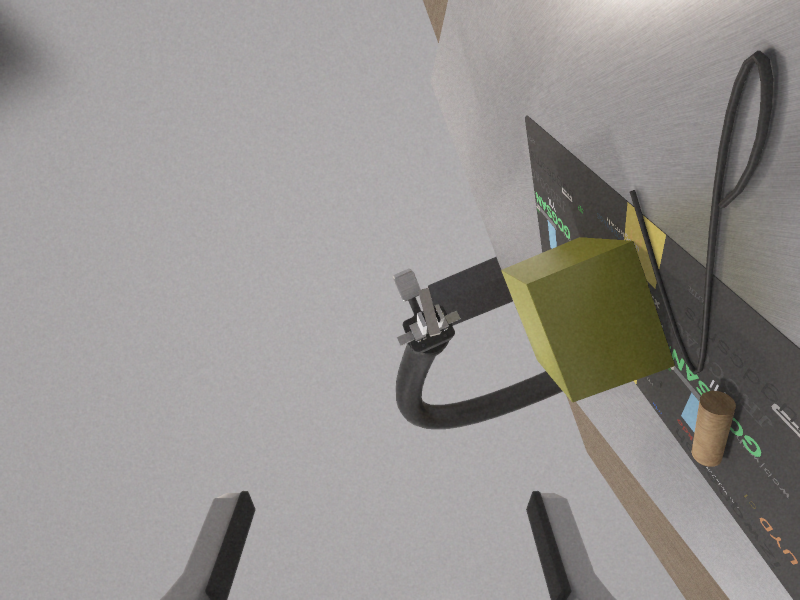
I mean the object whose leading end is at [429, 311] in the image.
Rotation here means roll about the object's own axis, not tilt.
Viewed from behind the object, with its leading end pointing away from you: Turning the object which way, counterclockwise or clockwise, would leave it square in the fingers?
clockwise
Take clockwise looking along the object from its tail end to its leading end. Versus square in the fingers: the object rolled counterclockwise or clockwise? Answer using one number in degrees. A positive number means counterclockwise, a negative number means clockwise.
10
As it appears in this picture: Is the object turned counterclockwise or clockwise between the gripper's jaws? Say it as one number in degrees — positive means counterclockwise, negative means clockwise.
-10
